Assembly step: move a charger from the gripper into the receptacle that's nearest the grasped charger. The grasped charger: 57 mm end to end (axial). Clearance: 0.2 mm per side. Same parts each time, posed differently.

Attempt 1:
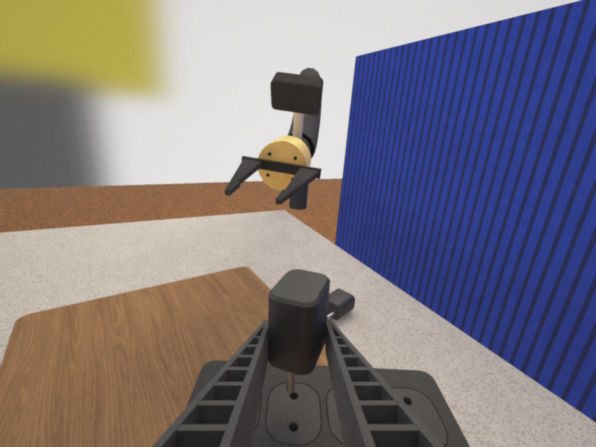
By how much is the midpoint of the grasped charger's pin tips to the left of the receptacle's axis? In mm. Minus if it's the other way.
-0.1
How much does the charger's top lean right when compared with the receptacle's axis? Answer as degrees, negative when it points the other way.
-1
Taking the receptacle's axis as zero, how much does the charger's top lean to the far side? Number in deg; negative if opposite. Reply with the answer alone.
+2
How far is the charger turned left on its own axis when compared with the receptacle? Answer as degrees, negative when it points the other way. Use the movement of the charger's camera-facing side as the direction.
+20
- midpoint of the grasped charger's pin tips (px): (296, 376)
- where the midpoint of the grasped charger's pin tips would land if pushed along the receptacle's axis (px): (294, 403)
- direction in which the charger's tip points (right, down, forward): [-0.04, 0.95, 0.30]

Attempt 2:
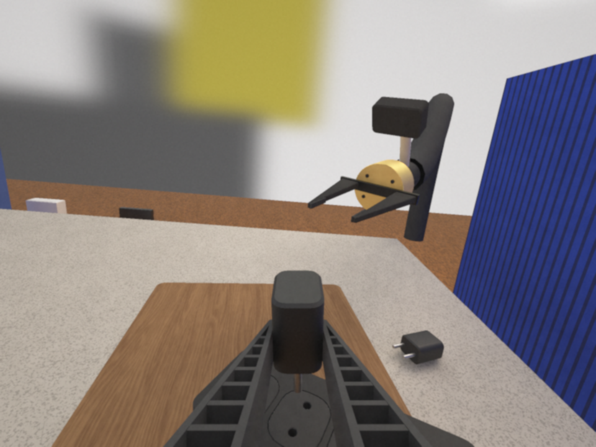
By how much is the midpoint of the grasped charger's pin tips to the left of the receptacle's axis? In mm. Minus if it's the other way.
+3.8
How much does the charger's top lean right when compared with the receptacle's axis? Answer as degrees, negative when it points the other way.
-4
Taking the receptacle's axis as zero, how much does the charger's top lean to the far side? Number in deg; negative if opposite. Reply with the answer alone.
-4
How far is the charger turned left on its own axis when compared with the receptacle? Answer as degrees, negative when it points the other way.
-26
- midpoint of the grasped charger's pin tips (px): (297, 375)
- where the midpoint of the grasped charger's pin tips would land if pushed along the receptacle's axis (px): (294, 409)
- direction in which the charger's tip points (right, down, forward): [0.00, 0.95, 0.33]

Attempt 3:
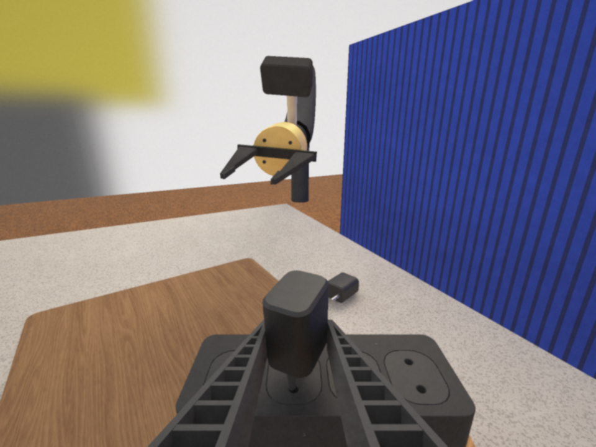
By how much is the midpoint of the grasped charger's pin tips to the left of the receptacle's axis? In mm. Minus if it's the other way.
-3.0
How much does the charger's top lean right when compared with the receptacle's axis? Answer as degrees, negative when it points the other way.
-2
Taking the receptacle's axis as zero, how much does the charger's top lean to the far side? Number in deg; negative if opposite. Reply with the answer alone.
-5
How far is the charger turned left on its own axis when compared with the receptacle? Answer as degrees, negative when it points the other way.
+26
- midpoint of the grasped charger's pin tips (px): (299, 373)
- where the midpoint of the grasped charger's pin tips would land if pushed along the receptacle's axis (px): (299, 374)
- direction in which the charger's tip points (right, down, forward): [0.03, 0.92, 0.40]

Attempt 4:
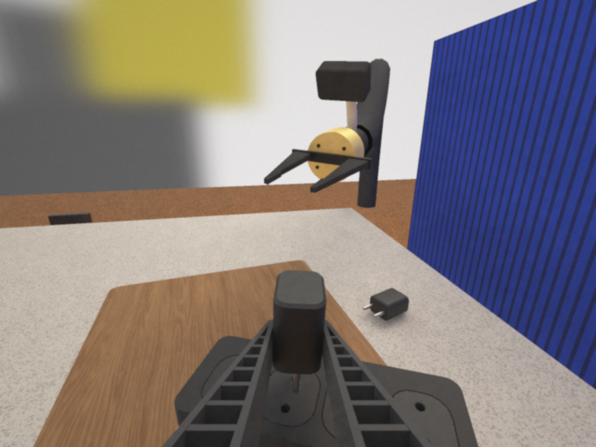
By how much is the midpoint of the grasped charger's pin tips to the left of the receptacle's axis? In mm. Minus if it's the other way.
-3.0
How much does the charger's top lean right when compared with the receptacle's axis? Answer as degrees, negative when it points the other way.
+2
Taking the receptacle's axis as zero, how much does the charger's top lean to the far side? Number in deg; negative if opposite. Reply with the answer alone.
0
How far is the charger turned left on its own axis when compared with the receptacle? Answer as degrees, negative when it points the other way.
-14
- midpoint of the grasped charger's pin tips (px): (295, 375)
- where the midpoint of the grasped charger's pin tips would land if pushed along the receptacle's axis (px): (295, 386)
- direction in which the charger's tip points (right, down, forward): [-0.04, 0.94, 0.33]

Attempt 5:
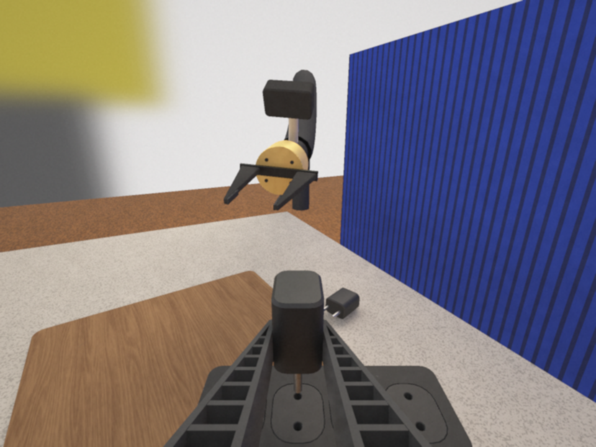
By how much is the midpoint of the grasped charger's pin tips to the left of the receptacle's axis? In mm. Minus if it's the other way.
0.0
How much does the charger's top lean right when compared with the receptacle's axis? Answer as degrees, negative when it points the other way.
0
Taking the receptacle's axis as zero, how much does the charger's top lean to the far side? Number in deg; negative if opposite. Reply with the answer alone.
0
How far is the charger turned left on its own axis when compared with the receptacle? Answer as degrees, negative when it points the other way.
0
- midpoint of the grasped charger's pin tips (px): (297, 375)
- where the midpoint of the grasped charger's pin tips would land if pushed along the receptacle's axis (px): (297, 410)
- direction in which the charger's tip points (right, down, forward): [0.00, 0.95, 0.33]

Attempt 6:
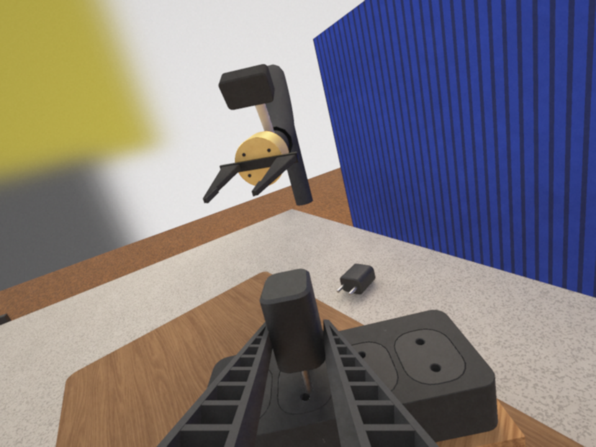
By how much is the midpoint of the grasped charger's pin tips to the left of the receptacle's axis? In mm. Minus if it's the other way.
-3.0
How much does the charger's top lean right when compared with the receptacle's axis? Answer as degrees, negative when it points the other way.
+3
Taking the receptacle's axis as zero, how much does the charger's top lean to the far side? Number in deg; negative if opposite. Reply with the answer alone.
+5
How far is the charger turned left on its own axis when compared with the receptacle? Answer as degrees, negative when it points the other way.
+1
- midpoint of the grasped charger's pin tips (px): (309, 377)
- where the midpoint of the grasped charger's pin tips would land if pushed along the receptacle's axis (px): (310, 380)
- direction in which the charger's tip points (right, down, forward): [0.22, 0.95, 0.22]

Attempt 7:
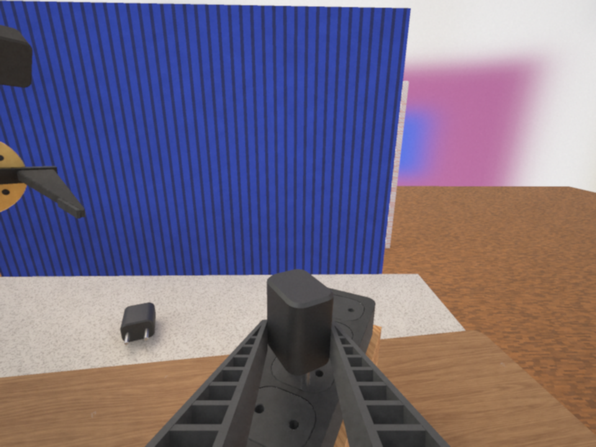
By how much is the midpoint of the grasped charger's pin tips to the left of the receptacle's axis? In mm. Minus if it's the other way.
+4.5
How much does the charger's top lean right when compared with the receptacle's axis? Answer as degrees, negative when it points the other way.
+1
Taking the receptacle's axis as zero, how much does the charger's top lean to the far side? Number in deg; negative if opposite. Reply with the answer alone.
+1
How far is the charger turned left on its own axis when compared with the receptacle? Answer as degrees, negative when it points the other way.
+34
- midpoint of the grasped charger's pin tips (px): (296, 376)
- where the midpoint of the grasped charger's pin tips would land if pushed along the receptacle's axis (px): (296, 381)
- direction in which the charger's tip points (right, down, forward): [-0.03, 0.95, 0.31]

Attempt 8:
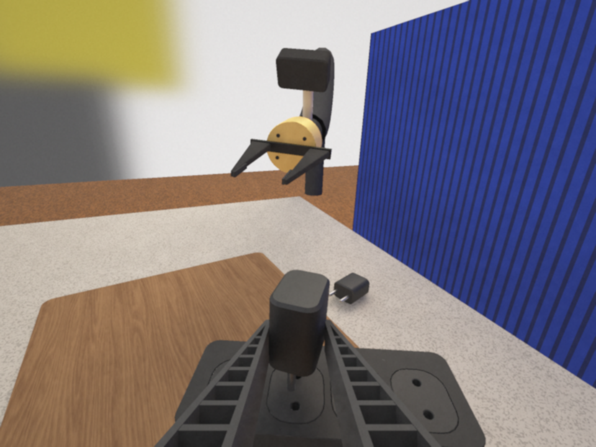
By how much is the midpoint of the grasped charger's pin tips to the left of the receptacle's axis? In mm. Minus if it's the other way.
+0.4
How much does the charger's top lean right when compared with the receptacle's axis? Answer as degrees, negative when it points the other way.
+2
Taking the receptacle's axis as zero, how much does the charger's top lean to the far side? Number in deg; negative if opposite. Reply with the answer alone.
0
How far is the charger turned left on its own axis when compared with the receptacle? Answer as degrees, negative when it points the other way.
+13
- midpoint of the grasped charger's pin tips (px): (296, 374)
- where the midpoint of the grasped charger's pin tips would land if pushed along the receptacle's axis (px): (295, 381)
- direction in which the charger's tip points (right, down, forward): [-0.05, 0.93, 0.36]
